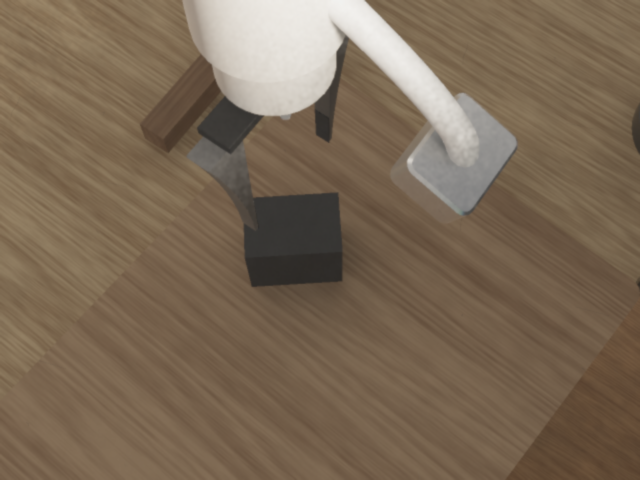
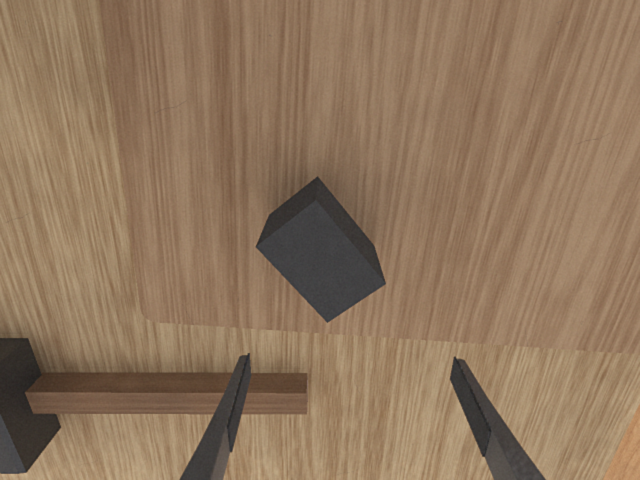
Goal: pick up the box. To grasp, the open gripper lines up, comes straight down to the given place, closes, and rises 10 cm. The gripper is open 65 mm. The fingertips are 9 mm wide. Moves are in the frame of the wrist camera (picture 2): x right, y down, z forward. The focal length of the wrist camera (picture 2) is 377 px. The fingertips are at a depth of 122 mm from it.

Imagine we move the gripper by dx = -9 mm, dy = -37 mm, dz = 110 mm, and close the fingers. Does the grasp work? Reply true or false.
true

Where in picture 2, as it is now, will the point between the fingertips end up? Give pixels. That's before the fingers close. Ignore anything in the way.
[321, 245]
